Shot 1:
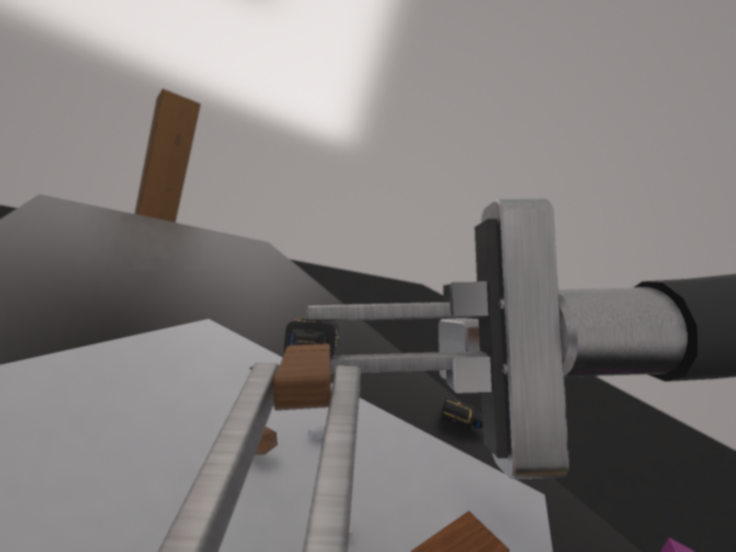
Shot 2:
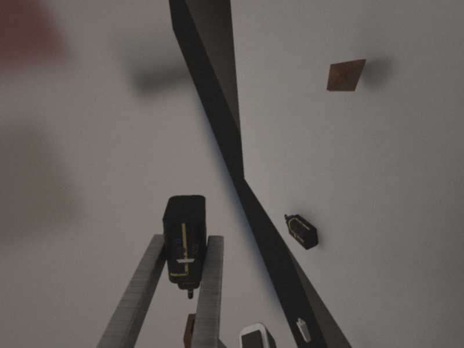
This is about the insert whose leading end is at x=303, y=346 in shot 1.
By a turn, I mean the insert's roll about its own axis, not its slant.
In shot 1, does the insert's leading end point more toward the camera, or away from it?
Toward

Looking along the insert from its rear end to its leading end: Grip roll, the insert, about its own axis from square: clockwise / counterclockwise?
Counterclockwise

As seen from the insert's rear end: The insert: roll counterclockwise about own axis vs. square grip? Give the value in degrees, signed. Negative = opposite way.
6

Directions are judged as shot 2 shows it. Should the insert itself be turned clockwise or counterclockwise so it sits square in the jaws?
Clockwise

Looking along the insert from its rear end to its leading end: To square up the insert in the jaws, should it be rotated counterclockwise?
No
